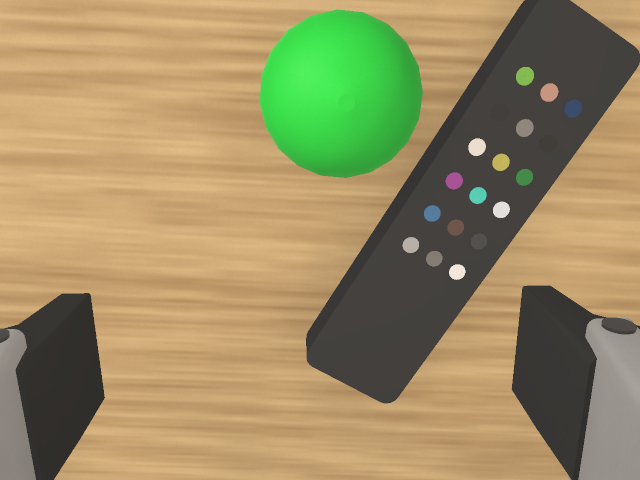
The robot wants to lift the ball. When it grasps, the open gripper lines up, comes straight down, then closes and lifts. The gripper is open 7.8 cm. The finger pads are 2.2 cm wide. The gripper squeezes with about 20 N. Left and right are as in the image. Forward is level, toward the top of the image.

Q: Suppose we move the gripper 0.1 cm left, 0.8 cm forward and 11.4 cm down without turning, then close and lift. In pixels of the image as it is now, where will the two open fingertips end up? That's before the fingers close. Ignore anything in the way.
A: (197, 180) and (407, 178)

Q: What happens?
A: A finger catches its edge, and pushes it aside.

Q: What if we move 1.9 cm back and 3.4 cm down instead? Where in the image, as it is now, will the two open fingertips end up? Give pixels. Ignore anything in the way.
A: (152, 351) and (462, 346)
